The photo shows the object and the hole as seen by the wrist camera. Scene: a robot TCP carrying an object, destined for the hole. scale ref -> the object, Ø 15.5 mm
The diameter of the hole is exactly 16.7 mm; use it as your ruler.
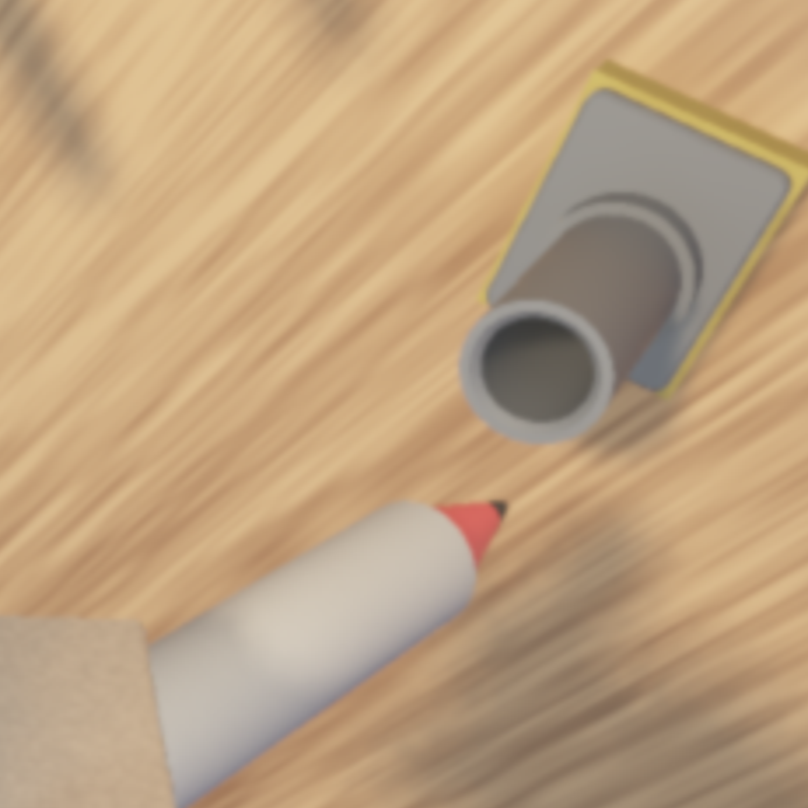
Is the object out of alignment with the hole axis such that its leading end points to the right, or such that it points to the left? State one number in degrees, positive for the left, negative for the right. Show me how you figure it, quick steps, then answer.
Leading end at (503, 505)
50 mm back along its center line: (266, 659)
If it were straight, that would be at (357, 706)
The difference has a component of 101.1 px to the left
At about 9.42 px/mm, that's 101.1 / 9.42 = 10.7 mm
Its tail end leans asin(10.7 / 50) = 12° that way, so its leading end points to the right
Final answer: -12

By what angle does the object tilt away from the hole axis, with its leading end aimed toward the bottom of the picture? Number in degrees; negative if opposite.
1

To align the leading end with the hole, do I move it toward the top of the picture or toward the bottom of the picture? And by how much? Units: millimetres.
Up, 0.7 mm

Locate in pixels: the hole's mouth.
(533, 373)

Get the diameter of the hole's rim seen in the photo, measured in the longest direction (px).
116 px

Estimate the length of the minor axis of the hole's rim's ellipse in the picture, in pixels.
104 px

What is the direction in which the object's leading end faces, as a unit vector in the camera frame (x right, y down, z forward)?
[0.70, -0.34, 0.63]

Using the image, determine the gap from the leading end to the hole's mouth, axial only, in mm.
40.9 mm

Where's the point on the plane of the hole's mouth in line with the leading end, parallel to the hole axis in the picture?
(588, 390)

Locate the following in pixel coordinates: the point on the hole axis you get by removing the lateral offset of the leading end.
(442, 485)

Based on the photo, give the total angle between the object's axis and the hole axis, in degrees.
12°
